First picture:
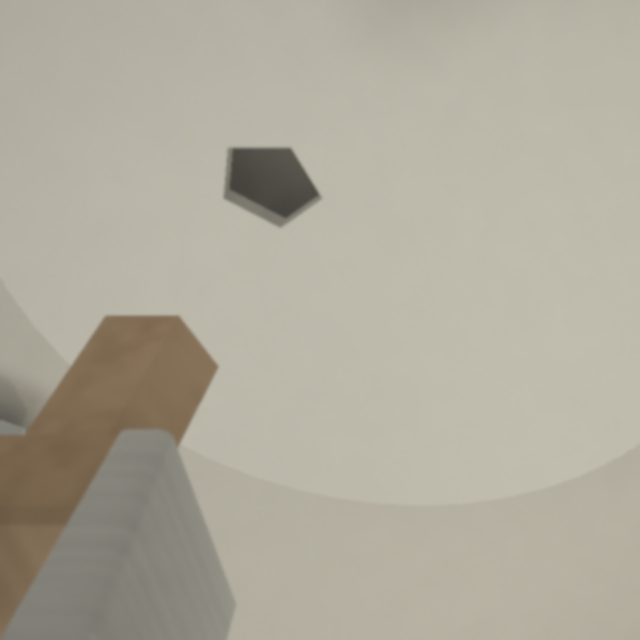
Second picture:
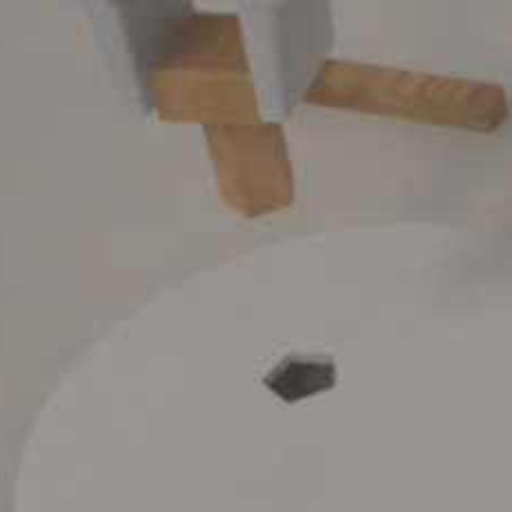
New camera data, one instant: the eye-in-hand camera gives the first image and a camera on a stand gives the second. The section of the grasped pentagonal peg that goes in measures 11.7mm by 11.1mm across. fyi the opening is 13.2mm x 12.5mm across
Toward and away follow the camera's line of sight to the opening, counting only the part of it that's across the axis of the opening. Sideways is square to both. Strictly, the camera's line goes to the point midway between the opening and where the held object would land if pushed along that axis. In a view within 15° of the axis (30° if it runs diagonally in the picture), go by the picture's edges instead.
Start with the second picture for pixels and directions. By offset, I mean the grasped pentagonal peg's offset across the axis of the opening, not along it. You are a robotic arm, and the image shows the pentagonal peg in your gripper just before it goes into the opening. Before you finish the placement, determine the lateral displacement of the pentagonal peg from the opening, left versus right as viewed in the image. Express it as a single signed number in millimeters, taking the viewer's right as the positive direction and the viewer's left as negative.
+1.1 mm
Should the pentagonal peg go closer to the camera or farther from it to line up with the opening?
Closer
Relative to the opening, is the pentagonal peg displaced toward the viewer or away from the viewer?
Away from the viewer
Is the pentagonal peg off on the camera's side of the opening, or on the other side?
the other side
